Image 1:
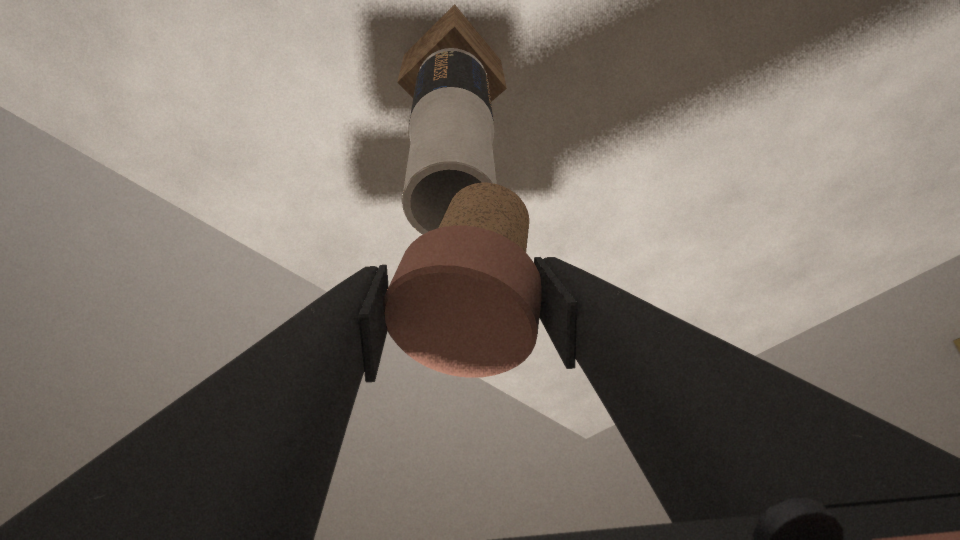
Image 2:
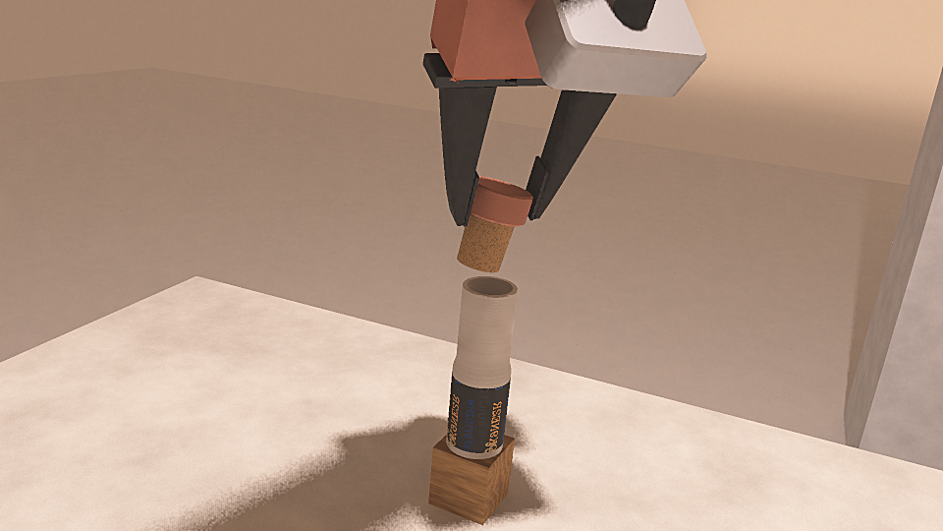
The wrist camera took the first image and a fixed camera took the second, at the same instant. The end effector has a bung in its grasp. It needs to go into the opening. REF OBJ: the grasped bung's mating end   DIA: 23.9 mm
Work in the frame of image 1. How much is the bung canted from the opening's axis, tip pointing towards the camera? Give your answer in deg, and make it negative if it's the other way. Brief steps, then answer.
If it were straight, the bung would be seen about 36° from end-on
It's seen about 35° from end-on
Its tail end leans 36 - 35 = 1° towards the camera, so its tip points away from the camera
Answer: -1
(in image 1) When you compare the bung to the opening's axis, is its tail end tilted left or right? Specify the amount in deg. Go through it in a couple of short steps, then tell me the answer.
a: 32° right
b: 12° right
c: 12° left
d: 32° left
Tip at (488, 218)
30 mm back along its center line: (467, 292)
If it were straight, that would be at (494, 295)
The difference has a component of 26.9 px left
At about 4.38 px/mm, that's 26.9 / 4.38 = 6.1 mm
Its tail end leans asin(6.1 / 30) = 12° that way, so its tip points right
Answer: c
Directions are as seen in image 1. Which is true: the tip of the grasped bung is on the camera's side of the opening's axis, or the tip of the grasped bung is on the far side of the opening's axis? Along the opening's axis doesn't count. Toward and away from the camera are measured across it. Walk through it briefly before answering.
Image 1: tip at (488, 218), opening at (450, 205)
Image 2: tip at (478, 263), opening at (490, 286)
Let g be the gap along the axis, d the offset away from image 1's camera, and s the offset to the right in image 1
s ≈ 10.8 mm
In image 1 it looks 3.5 mm out along the axis: 0.56 g + 0.83 d - 0.05 s = 3.5
In image 2 it looks 10.7 mm out along the axis: 0.93 g + 0.33 d - 0.16 s = 10.7
Solving: g = 15.3 mm, d = -5.5 mm
Answer: Camera's side
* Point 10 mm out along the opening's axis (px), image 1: (450, 224)
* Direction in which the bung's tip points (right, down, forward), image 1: [0.17, -0.64, 0.75]
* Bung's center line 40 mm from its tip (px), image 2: (500, 189)
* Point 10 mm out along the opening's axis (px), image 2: (491, 268)
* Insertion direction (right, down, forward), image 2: [-0.08, 0.93, 0.35]
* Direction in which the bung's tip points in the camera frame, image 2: [-0.28, 0.92, 0.28]
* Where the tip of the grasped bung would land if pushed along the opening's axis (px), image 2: (475, 291)
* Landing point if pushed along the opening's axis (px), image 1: (485, 189)
